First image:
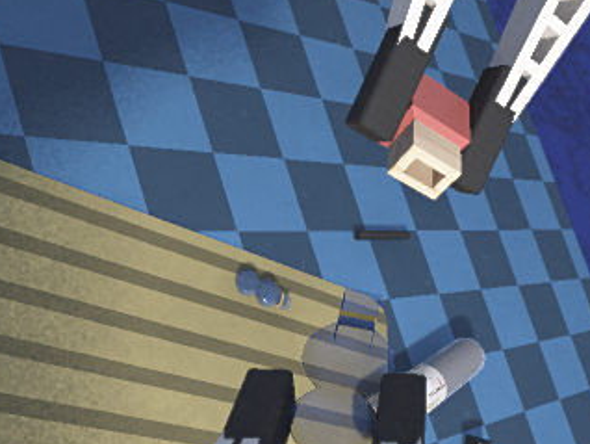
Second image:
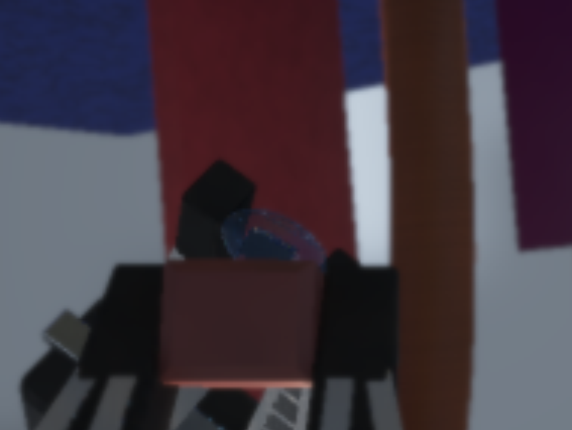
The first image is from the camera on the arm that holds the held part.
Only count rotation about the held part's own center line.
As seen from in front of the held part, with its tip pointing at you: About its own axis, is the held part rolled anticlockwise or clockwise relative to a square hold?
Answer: anticlockwise
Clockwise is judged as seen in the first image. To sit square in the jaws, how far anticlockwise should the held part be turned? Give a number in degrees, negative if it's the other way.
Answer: 7
